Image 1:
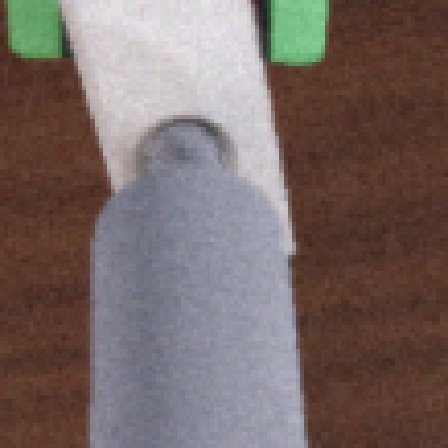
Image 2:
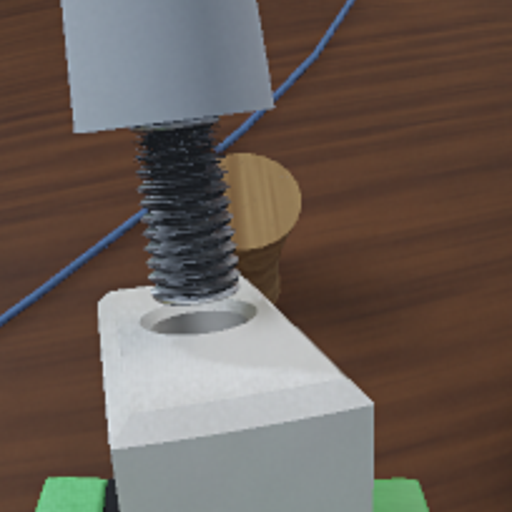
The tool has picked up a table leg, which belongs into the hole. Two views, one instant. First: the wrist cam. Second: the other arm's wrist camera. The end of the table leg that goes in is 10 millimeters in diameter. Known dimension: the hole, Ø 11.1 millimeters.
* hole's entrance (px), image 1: [186, 161]
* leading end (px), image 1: [184, 158]
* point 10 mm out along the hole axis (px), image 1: [186, 204]
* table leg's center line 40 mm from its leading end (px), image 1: [195, 378]
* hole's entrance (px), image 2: [198, 315]
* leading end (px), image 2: [196, 293]
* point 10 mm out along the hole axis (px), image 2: [189, 228]
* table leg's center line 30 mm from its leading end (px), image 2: [160, 13]
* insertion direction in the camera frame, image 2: [0.12, 0.98, 0.17]
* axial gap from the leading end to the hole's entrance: 3.2 mm
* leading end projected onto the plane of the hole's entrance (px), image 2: [199, 321]
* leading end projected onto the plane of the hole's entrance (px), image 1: [184, 144]

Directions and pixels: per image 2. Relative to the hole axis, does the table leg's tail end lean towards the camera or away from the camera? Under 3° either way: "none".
none

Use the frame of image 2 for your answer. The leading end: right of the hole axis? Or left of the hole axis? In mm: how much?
0.0 mm

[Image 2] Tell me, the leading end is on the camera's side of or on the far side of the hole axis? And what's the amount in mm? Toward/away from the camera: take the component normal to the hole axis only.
camera's side, 2.4 mm

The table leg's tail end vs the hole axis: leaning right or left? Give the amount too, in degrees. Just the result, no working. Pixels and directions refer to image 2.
left, 1°
